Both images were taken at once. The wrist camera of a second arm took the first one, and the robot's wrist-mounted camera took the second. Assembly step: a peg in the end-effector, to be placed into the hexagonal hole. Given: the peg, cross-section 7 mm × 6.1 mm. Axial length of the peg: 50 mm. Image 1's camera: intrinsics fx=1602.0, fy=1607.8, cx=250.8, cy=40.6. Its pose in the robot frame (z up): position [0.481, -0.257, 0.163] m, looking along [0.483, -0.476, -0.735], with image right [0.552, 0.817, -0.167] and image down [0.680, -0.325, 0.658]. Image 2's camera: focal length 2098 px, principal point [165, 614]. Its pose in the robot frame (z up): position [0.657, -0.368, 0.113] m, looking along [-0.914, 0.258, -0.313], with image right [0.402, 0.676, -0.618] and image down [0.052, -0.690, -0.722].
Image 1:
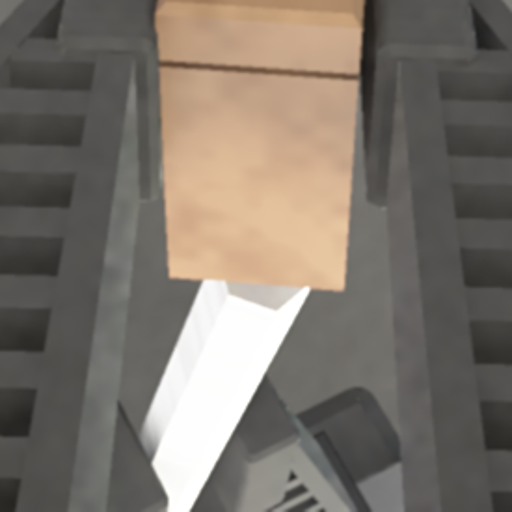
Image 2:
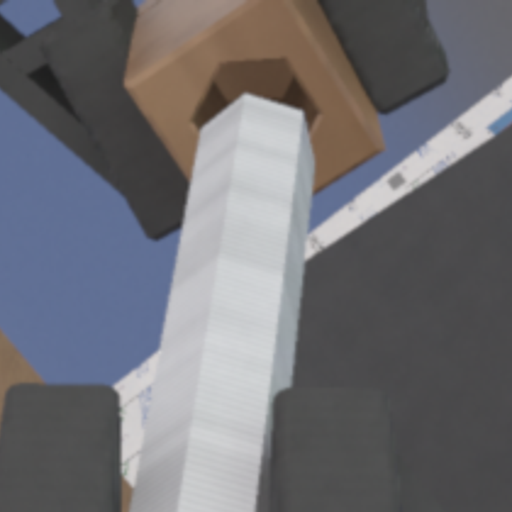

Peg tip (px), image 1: [264, 266]
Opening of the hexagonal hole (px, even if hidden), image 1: [264, 213]
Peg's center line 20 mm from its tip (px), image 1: [211, 376]
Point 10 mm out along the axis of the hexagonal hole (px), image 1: [263, 303]
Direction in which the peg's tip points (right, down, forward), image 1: [0.20, -0.55, -0.81]
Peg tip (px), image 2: [258, 146]
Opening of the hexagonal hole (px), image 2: [255, 118]
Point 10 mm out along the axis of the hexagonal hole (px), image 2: [257, 163]
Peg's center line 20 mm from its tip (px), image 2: [228, 347]
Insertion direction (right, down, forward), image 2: [0.03, -0.46, 0.89]
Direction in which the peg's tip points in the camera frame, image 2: [0.11, -0.68, 0.72]
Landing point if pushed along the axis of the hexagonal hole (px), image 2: [257, 120]
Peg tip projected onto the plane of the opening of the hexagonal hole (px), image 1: [265, 211]
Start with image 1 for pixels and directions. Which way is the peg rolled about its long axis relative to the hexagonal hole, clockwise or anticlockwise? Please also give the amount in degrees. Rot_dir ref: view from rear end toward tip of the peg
21.0 deg clockwise
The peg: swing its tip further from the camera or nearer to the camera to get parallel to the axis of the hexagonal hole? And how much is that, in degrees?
11.3 deg further
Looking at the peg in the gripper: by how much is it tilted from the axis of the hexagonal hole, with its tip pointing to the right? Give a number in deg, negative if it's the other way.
11.9
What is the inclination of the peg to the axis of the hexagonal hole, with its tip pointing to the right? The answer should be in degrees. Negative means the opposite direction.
11.9
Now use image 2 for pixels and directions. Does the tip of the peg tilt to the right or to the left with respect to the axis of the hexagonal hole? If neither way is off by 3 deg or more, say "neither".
Right
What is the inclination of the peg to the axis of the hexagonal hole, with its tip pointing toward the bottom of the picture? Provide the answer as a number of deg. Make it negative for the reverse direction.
-15.6
